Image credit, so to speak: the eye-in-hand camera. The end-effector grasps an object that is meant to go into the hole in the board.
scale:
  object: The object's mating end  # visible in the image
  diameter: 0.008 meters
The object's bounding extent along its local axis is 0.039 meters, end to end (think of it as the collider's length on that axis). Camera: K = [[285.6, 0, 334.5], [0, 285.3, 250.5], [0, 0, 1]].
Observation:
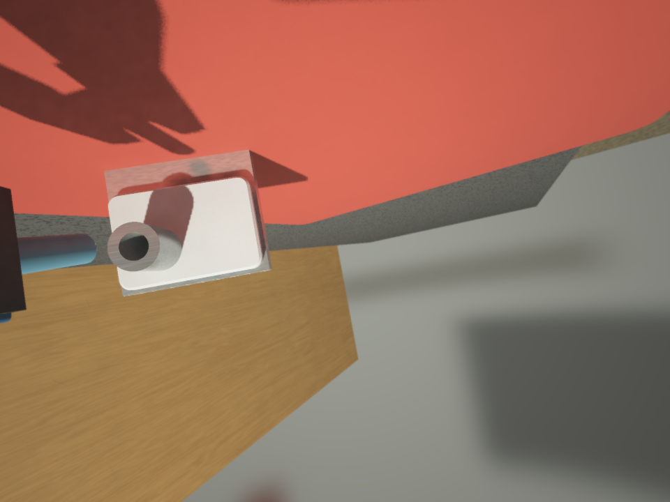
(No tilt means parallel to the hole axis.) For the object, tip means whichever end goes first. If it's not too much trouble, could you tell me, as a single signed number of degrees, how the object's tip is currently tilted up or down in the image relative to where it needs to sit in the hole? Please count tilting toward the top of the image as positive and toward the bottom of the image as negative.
+11.8°
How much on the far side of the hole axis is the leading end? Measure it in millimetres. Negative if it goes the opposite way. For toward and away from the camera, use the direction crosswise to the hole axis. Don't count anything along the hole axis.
-0.6
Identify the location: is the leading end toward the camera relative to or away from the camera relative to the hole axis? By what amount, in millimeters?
Toward, 0.6 mm
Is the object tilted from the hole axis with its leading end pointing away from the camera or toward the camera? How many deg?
Toward, 11.0°
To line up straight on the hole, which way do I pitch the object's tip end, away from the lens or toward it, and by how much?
Away from the lens, 11.0°
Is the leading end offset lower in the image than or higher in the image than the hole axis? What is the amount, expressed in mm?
Lower, 1.9 mm
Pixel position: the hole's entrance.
(133, 246)
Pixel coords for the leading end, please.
(86, 248)
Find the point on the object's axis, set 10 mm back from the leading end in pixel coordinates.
(43, 253)
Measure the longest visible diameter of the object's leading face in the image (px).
24 px
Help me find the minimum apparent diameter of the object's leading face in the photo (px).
20 px
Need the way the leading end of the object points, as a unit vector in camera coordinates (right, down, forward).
[0.14, -0.13, 0.98]
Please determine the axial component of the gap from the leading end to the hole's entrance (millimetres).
20.5 mm
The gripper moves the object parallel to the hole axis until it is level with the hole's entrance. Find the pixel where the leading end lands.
(134, 252)
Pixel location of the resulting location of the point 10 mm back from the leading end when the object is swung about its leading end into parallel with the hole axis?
(52, 245)
